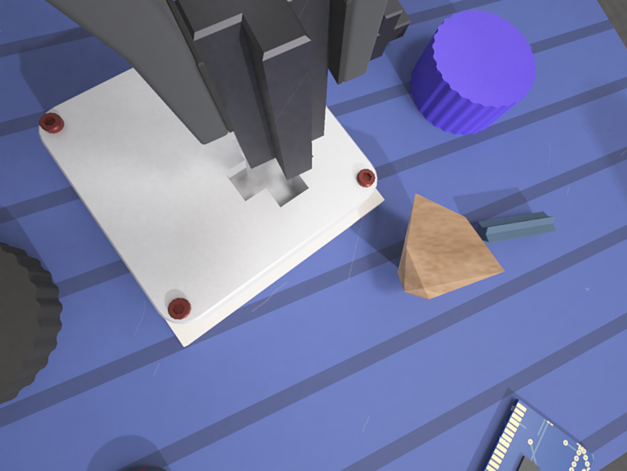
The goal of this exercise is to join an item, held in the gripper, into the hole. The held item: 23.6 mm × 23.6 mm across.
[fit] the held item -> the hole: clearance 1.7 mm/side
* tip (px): (282, 141)
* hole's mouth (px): (270, 164)
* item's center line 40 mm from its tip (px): (262, 34)
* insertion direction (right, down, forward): [-0.13, 0.20, 0.97]
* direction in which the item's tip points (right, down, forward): [0.00, 0.21, 0.98]
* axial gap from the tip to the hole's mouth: 0.97 cm
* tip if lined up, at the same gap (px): (270, 151)
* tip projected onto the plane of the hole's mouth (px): (281, 156)
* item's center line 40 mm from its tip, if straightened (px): (291, 37)

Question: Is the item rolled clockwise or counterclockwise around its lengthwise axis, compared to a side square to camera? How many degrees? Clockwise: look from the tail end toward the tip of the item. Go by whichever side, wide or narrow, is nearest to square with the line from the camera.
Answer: counterclockwise, 15.7°

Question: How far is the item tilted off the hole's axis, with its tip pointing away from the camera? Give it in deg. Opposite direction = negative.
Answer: -0.2

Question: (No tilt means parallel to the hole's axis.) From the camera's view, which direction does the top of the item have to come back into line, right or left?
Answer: Right

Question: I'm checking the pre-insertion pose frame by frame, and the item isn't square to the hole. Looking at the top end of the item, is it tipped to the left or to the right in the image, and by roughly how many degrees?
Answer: To the left, about 7.6°

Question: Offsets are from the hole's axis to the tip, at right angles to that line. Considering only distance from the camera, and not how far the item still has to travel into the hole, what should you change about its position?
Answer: Move it closer to the camera

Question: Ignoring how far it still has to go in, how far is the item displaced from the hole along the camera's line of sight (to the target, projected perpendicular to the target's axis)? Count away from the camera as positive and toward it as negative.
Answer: +3.2 mm

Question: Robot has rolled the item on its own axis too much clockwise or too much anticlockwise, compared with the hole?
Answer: clockwise

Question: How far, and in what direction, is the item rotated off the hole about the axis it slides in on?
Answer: 10.5 degrees clockwise
